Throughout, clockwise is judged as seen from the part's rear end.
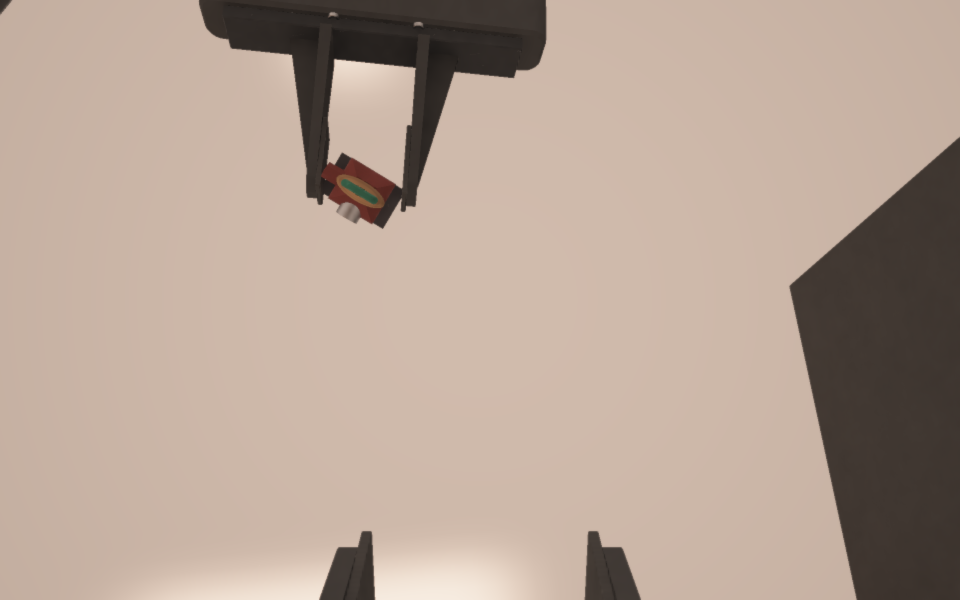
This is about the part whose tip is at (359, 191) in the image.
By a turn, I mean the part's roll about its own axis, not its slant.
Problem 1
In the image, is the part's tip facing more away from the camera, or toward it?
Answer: Toward

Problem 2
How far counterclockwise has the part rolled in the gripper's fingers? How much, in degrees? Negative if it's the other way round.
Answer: 26.4
